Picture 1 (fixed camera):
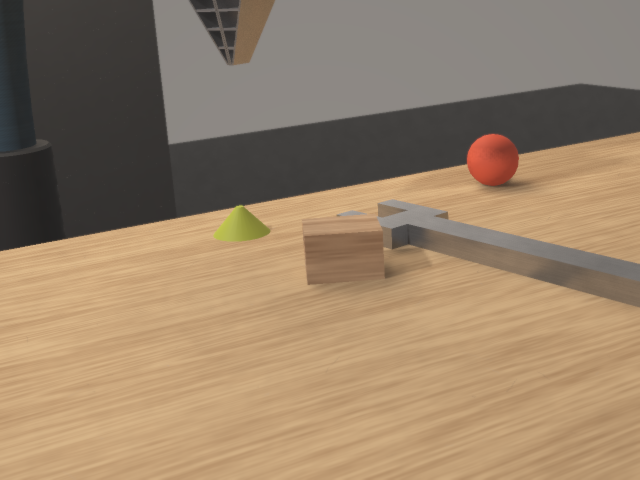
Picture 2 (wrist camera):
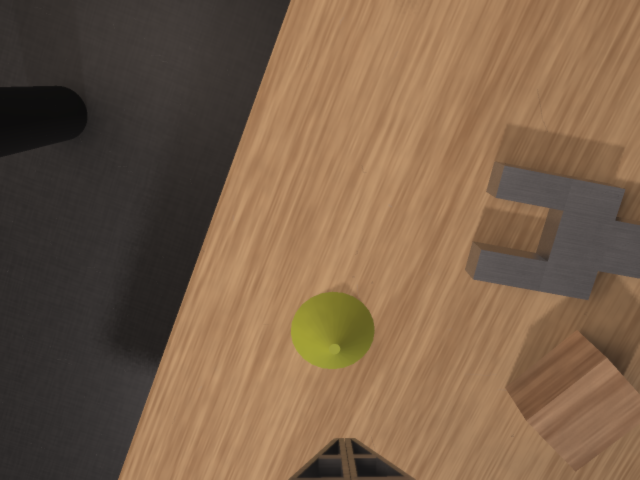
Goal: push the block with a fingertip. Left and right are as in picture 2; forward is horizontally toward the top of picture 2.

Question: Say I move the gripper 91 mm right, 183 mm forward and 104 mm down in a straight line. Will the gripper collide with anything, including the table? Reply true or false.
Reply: true
